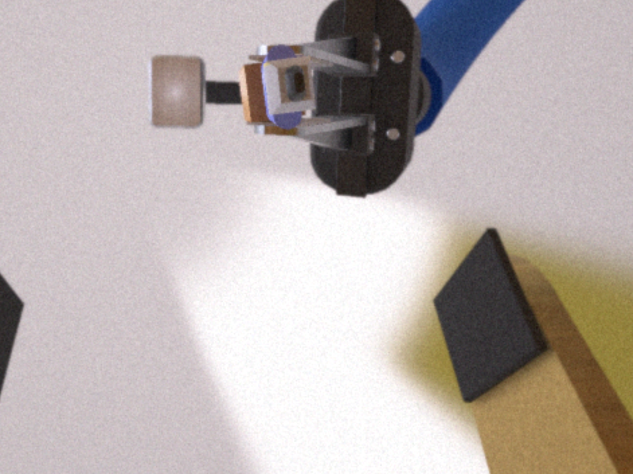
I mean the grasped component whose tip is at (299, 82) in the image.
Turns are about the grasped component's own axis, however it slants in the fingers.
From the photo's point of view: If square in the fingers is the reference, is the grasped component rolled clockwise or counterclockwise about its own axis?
Counterclockwise
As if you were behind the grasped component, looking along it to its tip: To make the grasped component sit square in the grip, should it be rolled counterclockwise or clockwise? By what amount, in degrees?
8° counterclockwise
